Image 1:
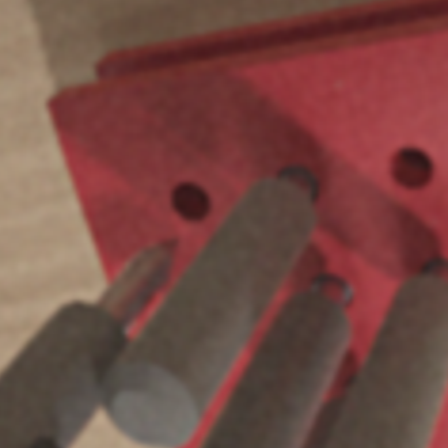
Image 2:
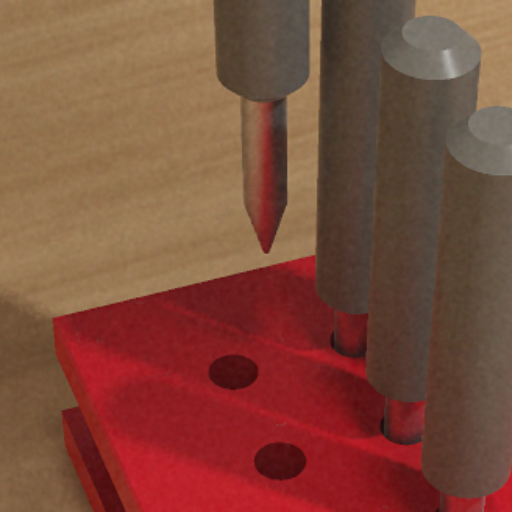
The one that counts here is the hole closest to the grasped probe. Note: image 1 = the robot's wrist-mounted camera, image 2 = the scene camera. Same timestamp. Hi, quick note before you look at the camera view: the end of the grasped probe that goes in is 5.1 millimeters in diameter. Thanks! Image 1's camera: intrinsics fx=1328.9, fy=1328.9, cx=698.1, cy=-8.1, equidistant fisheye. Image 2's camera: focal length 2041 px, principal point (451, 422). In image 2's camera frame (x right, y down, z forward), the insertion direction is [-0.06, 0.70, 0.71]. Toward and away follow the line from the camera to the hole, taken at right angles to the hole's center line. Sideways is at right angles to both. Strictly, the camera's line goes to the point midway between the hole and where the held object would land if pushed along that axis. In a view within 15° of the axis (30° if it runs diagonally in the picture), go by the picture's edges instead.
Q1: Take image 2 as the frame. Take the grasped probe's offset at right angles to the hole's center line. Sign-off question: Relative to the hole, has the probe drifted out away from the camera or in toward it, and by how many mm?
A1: Out away from the camera, 3.1 mm
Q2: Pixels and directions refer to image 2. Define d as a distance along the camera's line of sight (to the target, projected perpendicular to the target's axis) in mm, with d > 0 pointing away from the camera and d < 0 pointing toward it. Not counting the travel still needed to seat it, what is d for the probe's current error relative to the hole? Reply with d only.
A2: 3.1
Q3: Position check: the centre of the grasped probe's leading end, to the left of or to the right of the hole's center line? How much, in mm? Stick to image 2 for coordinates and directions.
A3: 4.0 mm right
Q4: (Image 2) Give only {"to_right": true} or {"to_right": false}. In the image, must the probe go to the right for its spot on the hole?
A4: {"to_right": false}
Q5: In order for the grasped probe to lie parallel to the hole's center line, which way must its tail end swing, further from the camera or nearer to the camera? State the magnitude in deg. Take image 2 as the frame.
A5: 0 degrees
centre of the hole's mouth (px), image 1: (190, 202)
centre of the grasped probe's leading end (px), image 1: (175, 239)
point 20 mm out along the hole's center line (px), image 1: (135, 268)
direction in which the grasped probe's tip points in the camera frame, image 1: [0.01, -0.26, 0.97]
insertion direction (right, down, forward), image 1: [0.00, -0.26, 0.97]
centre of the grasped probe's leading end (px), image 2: (266, 251)
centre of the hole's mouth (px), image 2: (233, 372)
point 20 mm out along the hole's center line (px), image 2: (231, 245)
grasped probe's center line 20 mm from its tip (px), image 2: (263, 112)
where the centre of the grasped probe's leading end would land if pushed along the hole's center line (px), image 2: (266, 353)
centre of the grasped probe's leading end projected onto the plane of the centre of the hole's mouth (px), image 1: (219, 186)
